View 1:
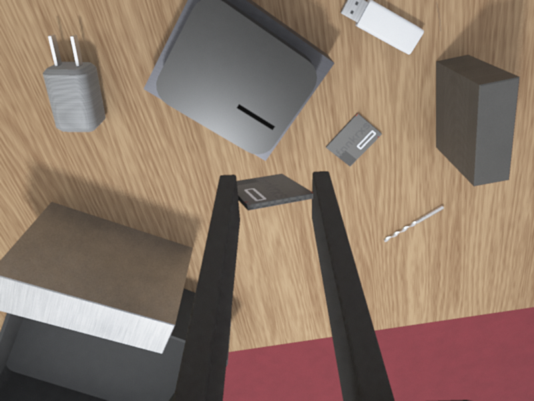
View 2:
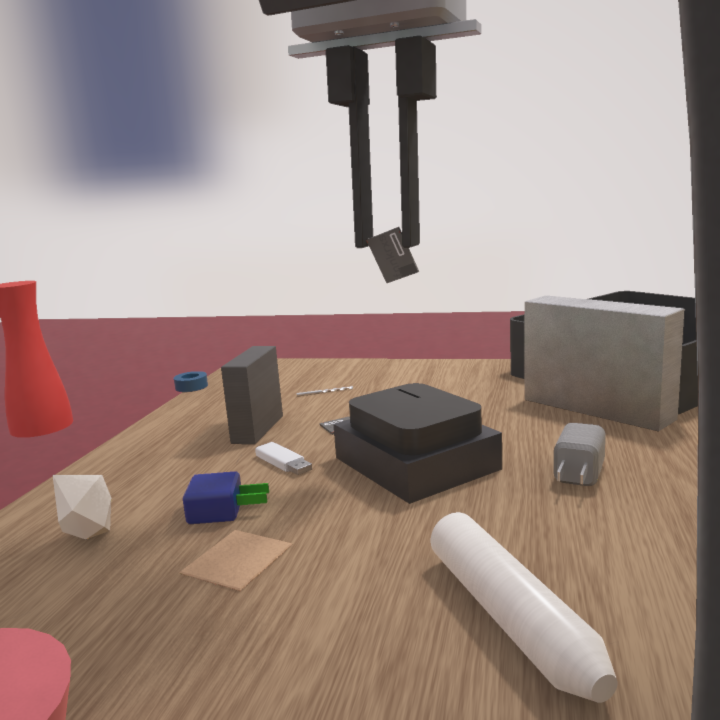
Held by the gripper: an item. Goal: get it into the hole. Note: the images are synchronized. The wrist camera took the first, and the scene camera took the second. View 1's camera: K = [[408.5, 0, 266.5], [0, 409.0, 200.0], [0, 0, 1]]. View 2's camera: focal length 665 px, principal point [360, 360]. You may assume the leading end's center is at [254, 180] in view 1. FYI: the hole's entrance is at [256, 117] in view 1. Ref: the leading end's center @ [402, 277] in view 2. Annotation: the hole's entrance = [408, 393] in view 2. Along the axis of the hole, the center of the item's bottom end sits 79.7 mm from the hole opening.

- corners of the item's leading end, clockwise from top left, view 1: [225, 182], [281, 173], [282, 178], [226, 187]
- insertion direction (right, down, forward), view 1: [-0.02, -0.50, 0.87]
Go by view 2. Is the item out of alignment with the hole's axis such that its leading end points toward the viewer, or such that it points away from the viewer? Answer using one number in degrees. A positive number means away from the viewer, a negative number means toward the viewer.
+6
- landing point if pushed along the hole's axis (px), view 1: [255, 117]
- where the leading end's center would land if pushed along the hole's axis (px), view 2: [408, 393]
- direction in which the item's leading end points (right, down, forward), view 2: [0.43, 0.85, 0.31]
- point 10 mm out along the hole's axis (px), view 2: [407, 379]
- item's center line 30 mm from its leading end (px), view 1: [279, 200]
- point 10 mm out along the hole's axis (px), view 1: [255, 123]
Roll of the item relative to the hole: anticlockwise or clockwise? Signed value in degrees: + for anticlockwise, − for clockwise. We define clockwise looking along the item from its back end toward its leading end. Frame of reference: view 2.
+35
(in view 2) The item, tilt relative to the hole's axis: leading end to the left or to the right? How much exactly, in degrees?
right, 21°
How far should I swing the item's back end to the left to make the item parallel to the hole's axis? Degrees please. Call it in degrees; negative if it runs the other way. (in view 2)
-21
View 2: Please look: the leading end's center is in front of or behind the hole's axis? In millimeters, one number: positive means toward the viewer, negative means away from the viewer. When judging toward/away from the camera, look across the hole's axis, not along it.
+0.1
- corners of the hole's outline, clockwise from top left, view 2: [396, 389], [399, 388], [421, 397], [417, 398]
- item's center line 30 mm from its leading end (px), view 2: [383, 236]
